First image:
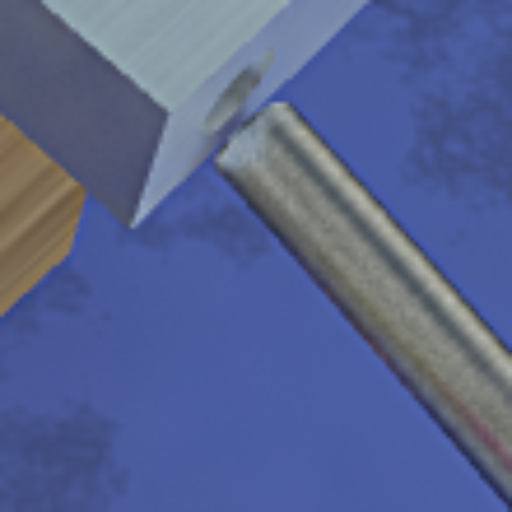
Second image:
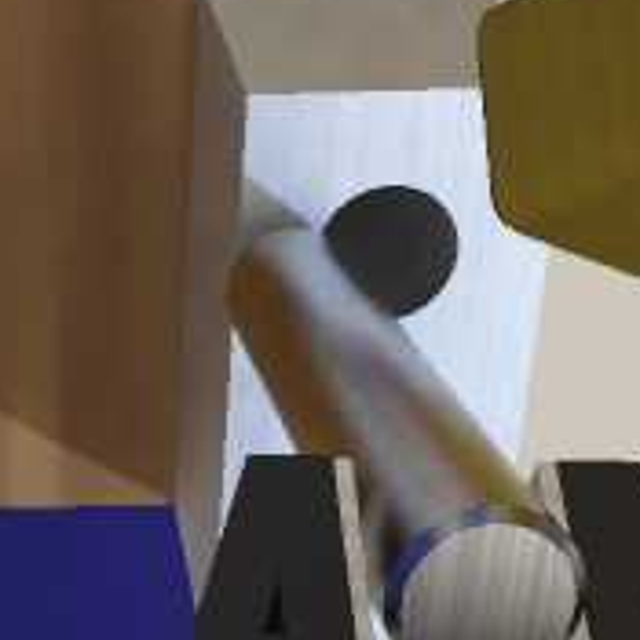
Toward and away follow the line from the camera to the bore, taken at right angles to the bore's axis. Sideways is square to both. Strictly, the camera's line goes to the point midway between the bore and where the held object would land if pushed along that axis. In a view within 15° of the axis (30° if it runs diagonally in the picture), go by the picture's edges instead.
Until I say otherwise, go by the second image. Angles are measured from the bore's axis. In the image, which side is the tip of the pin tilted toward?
Left
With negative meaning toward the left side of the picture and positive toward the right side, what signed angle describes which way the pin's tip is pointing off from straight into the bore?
-4°
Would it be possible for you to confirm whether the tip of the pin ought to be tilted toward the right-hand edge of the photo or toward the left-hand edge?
It ought to be tilted toward the right-hand edge.
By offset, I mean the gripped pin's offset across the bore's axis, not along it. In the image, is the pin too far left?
Yes
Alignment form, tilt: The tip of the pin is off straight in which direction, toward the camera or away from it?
The tip is off straight by 7° away from the camera.
